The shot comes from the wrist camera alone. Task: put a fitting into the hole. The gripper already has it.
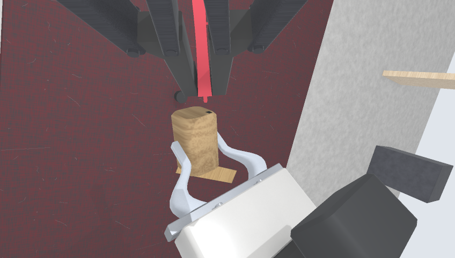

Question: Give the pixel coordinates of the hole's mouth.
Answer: (208, 112)

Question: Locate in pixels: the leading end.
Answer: (205, 102)

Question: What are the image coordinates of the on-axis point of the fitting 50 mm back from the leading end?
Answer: (200, 20)

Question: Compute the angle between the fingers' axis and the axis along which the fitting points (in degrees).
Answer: 57°

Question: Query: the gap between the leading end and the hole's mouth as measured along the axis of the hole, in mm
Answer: 7.2 mm

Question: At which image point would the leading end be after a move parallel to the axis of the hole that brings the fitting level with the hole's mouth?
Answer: (206, 112)

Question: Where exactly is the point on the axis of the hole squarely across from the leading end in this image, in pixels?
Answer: (208, 102)

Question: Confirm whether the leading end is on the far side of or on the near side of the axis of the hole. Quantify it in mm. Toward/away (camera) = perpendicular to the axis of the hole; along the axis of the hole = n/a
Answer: Unclear from this view: somewhere between 5.0 mm to the near side and 5.0 mm to the far side. I'd look again from closer, or from another side.

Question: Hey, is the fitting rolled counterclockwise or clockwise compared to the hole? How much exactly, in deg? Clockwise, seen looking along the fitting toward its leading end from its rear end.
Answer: Hard to tell from this view: somewhere between 63° clockwise and 17° counterclockwise. A closer look or another angle would help.

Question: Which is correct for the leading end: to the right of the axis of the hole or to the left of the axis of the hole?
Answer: Left

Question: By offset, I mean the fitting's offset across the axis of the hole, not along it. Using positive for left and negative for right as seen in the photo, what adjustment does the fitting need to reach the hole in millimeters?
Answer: -1.8 mm

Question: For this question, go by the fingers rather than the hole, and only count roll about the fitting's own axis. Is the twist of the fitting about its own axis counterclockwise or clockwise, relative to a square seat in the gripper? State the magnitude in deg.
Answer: Can't tell exactly from this view: probably between 38° clockwise and 42° counterclockwise. I'd look again from closer, or from another side.

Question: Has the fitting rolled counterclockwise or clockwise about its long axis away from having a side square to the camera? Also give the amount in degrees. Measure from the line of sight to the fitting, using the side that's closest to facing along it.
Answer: Hard to tell from this view: probably between 32° clockwise and 47° counterclockwise. A closer look or another angle would help.
